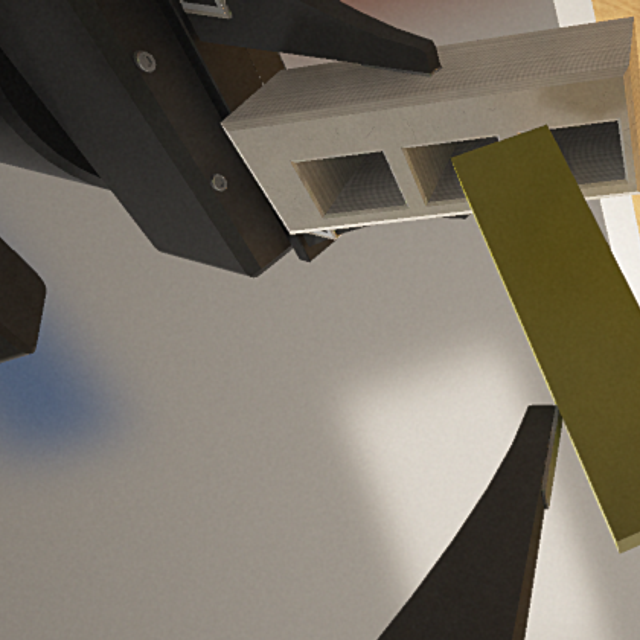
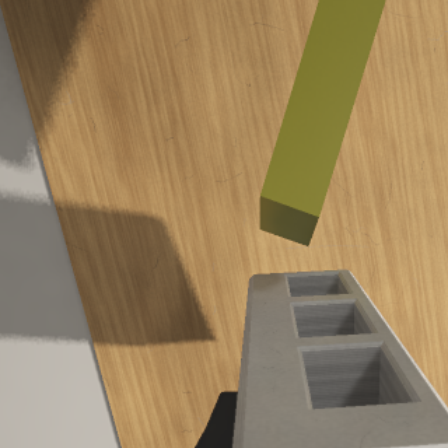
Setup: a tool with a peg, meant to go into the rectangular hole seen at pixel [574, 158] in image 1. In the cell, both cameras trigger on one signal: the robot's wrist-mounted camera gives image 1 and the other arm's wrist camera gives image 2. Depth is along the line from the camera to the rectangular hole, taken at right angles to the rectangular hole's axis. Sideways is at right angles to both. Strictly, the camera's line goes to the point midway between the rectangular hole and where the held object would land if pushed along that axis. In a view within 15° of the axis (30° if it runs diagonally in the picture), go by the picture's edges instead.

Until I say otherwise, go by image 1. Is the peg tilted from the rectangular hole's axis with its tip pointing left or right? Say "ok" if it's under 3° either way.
left
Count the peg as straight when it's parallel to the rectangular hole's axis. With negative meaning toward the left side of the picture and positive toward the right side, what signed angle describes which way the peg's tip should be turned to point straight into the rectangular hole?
+31°
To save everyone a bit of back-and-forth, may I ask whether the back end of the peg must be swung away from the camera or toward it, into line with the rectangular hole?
Toward
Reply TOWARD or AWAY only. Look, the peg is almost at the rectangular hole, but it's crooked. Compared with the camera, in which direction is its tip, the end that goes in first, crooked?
TOWARD
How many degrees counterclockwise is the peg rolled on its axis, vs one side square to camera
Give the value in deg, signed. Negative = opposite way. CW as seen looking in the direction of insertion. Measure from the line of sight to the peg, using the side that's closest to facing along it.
-8
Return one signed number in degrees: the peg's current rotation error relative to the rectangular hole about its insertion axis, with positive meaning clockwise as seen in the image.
2
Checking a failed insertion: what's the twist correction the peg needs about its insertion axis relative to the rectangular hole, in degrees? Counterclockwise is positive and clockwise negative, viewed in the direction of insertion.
2°
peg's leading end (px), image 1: (505, 163)
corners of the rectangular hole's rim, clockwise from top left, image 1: (520, 134), (617, 121), (625, 180), (535, 191)
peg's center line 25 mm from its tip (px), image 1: (542, 243)
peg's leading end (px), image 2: (286, 223)
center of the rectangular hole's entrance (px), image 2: (316, 283)
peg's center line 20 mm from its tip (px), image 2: (312, 138)
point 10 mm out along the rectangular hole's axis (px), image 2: (315, 243)
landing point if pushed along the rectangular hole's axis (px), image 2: (290, 297)
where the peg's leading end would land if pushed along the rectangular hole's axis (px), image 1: (516, 133)
